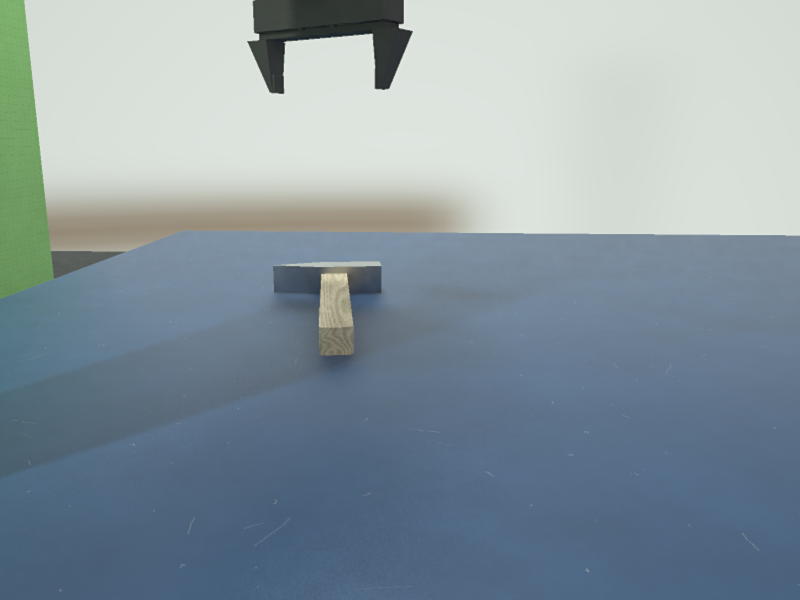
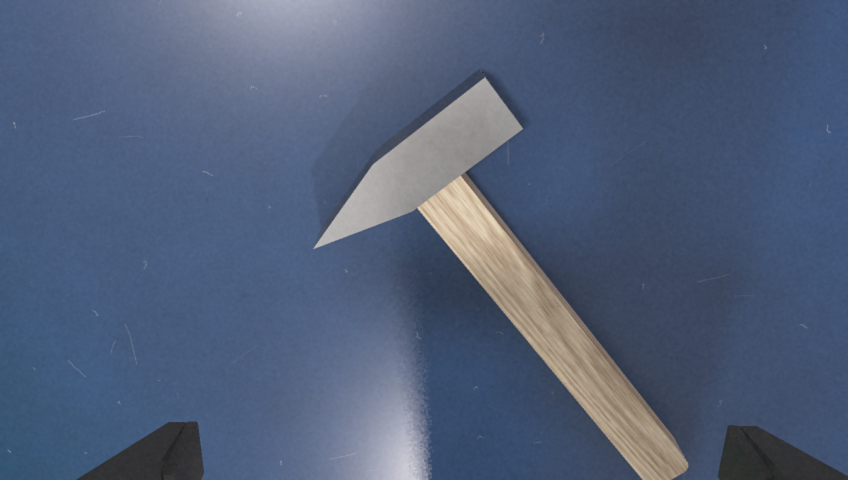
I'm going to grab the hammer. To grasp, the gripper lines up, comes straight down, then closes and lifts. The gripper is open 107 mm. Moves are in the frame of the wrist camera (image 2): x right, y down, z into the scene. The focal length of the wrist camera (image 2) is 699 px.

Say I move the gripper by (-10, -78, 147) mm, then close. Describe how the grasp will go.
It's held firmly, and lifts cleanly.

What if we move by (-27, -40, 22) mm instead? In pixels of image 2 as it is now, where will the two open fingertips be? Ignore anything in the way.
(114, 249) and (567, 253)

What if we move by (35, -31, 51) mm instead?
(385, 281) and (768, 285)

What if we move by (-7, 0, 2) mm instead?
(172, 444) and (685, 447)

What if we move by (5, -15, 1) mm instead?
(225, 374) and (742, 377)
